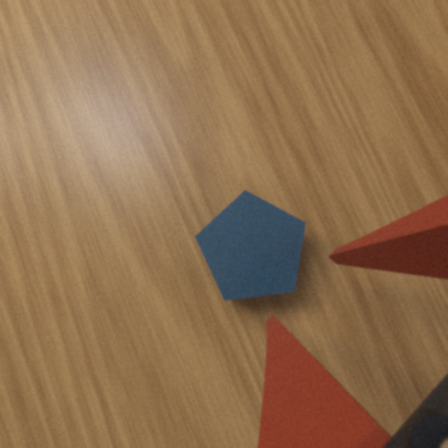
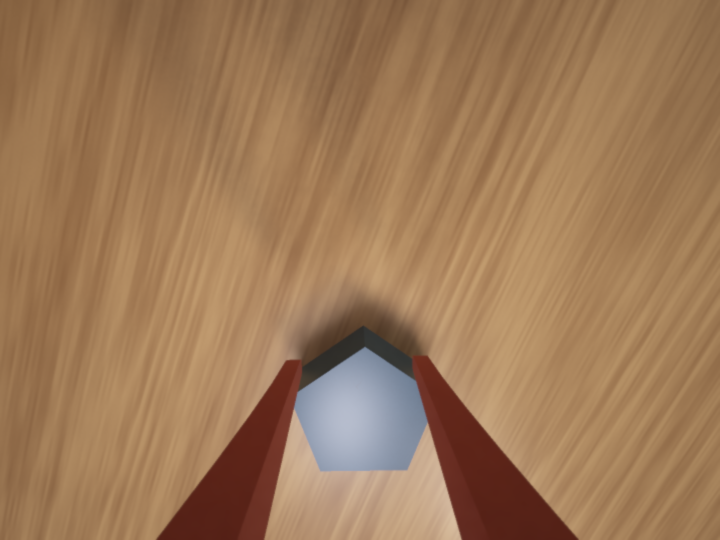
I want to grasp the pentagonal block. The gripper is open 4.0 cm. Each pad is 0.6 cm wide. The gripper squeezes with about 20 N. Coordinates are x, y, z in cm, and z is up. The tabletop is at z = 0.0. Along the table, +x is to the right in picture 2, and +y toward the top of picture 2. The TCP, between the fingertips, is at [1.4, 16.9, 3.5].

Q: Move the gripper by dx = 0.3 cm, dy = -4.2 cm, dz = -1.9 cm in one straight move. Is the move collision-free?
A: No.
